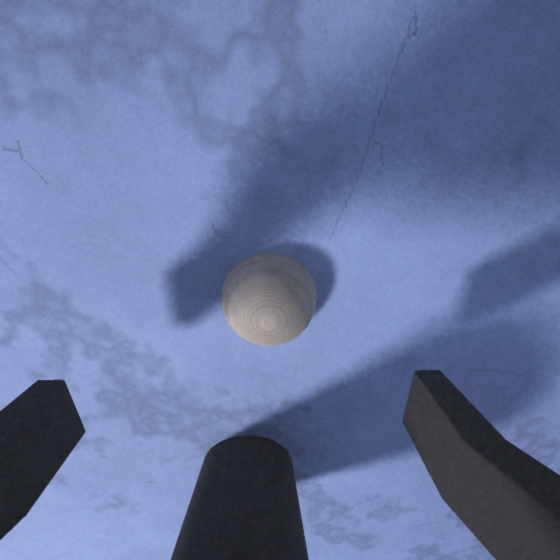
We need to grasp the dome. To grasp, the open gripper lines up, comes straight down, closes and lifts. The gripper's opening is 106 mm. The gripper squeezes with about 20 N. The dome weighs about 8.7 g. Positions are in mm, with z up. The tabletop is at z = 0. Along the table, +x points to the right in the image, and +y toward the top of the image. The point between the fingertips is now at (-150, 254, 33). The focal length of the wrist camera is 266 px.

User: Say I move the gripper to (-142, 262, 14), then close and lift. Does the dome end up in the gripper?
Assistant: No
